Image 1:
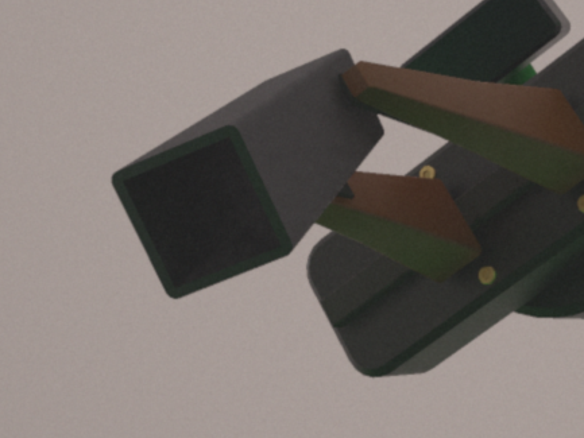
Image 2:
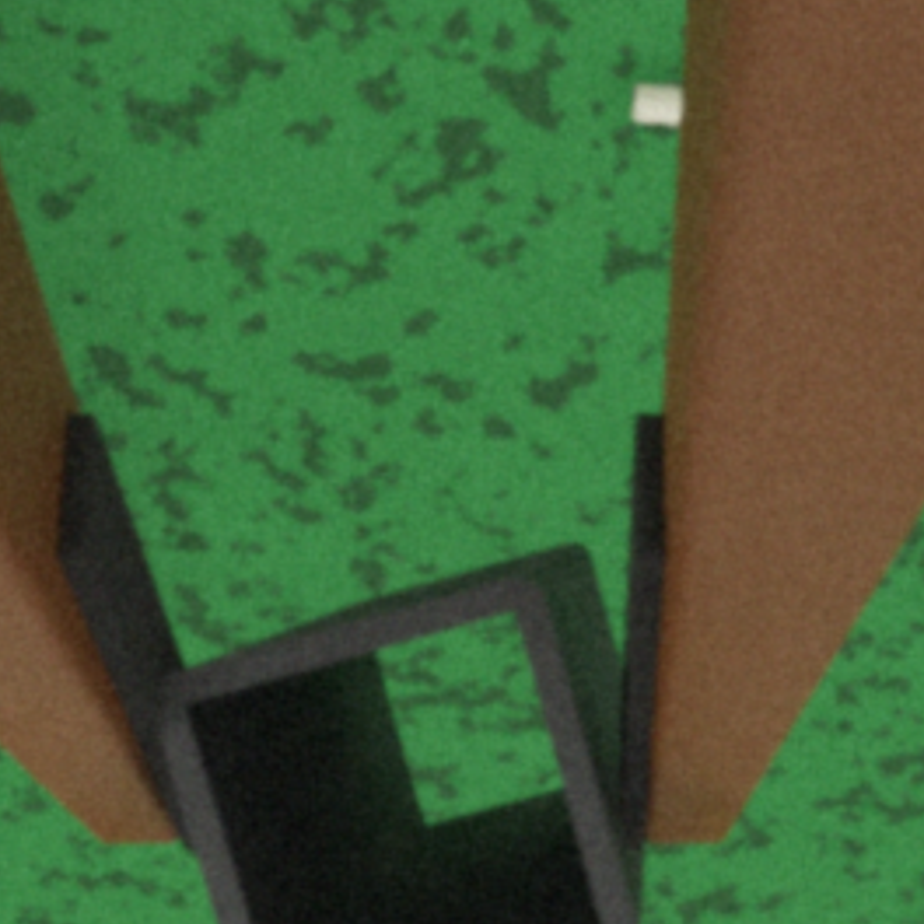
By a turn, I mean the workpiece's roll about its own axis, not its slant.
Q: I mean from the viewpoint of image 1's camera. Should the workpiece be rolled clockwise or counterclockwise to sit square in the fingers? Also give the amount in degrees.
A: Counterclockwise, 16°

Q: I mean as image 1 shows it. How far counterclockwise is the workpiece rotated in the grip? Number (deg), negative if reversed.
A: -16

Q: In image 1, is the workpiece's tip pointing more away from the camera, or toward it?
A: Toward

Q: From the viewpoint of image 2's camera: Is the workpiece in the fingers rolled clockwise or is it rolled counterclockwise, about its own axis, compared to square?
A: Counterclockwise

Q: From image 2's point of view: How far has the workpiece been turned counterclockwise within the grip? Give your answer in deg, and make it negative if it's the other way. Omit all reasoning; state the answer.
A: 16
